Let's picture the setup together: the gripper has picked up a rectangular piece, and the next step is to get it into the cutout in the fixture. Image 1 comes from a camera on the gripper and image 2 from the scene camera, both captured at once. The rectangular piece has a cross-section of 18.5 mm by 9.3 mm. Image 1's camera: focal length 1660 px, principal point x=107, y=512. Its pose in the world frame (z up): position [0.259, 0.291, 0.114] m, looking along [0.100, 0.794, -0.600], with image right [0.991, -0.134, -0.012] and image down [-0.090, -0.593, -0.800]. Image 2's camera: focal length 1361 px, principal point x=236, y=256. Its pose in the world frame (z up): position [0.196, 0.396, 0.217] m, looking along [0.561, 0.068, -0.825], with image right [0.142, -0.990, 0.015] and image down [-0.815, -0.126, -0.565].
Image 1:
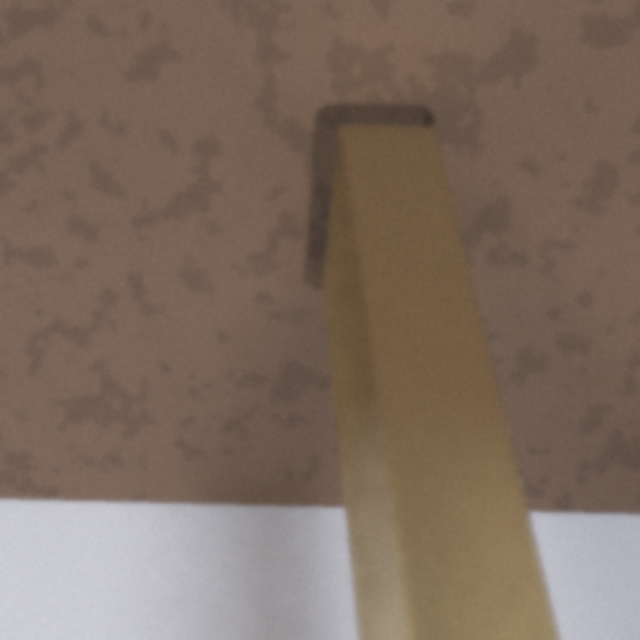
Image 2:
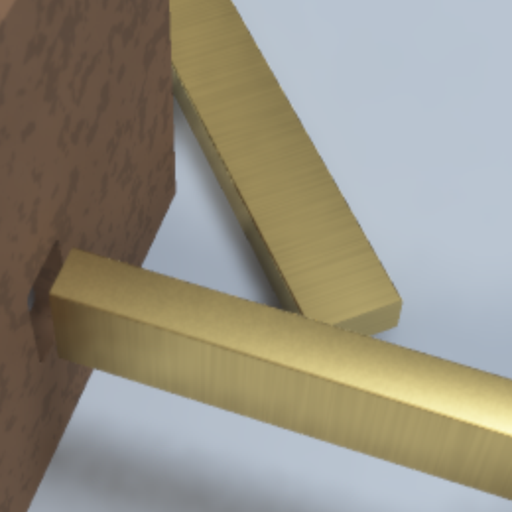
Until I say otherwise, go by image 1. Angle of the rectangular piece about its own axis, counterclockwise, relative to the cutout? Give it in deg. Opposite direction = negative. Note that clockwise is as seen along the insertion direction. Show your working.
Across its tip, its midline runs from x=330, y=211 to x=424, y=214
Matched to the cutout, that would run from x=330, y=212 to x=424, y=213
So it's rolled about 1° clockwise
Final answer: -1

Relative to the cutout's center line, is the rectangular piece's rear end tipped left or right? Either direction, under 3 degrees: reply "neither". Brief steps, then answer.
Tip at x=377, y=212
50 mm back along its center line: x=427, y=519
If it were straight, that would be at x=425, y=514
The difference has a component of 1.4 px right
At about 13.49 px/mm, that's 1.4 / 13.49 = 0.1 mm
Its rear end leans asin(0.1 / 50) = 0° that way
Final answer: neither

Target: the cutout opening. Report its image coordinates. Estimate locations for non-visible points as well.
x=367, y=203

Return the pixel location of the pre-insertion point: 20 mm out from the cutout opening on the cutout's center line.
x=382, y=302

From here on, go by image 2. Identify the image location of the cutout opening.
x=49, y=303

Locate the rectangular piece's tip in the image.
x=65, y=303

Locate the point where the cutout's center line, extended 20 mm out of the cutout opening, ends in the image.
x=170, y=341

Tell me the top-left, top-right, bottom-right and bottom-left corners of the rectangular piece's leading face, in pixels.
x=73, y=245, x=81, y=312, x=58, y=358, x=48, y=294

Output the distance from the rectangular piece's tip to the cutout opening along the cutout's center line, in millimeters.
2.4 mm

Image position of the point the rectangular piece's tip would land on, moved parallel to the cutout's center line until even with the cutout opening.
x=51, y=299

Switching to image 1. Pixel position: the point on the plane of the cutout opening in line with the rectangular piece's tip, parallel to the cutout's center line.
x=375, y=201

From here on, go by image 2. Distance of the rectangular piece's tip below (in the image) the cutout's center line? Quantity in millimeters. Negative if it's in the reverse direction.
-0.8

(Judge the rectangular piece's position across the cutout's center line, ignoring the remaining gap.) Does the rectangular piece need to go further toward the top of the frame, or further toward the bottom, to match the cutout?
Further toward the bottom

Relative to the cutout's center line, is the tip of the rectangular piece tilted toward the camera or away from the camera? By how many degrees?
Toward, 1 degree
